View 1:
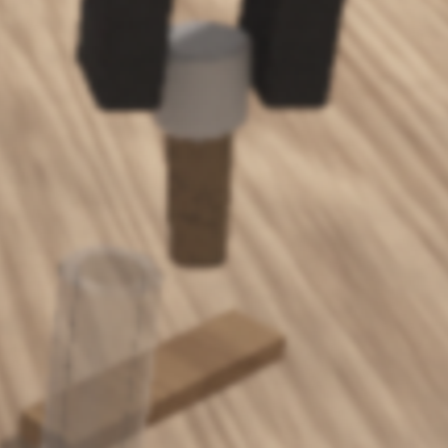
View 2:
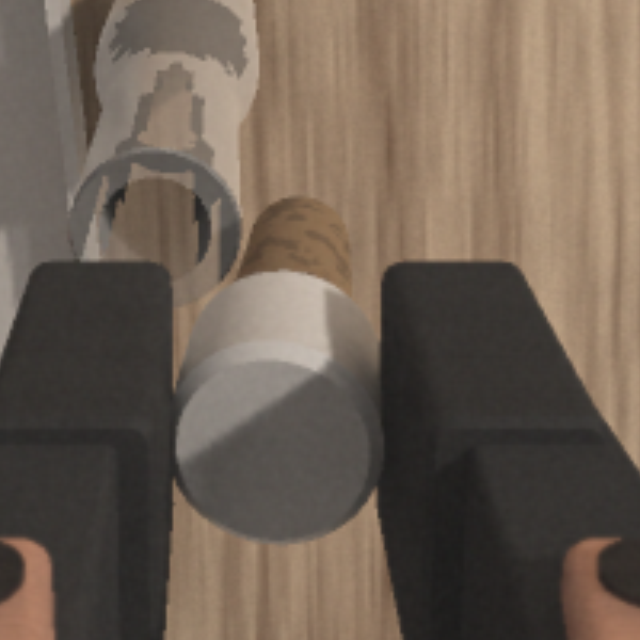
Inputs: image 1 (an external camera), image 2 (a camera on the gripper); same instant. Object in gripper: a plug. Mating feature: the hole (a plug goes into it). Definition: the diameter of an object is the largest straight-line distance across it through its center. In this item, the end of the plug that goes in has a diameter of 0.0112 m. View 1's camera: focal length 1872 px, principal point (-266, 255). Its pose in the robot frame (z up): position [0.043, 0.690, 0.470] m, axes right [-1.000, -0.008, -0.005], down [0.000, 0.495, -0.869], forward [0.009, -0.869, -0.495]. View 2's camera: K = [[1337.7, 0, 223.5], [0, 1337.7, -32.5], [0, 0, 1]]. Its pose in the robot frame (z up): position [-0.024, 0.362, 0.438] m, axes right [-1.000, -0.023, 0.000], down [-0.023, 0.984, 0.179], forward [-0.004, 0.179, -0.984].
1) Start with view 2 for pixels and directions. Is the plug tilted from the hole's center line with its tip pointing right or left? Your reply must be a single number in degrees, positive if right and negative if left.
+6
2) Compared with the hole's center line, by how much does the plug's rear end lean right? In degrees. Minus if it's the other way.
-6
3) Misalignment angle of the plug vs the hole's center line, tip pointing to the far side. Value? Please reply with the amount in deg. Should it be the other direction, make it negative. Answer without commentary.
+1
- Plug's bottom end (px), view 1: (198, 256)
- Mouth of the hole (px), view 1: (111, 269)
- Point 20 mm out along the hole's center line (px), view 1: (122, 164)
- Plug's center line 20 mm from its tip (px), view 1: (199, 149)
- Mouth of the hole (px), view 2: (154, 231)
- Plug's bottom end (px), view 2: (299, 244)
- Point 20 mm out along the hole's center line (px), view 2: (143, 317)
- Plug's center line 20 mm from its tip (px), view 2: (288, 330)
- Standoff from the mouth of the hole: 2.6 mm
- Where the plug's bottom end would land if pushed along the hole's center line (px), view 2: (298, 234)
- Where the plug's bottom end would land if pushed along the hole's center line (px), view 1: (196, 269)
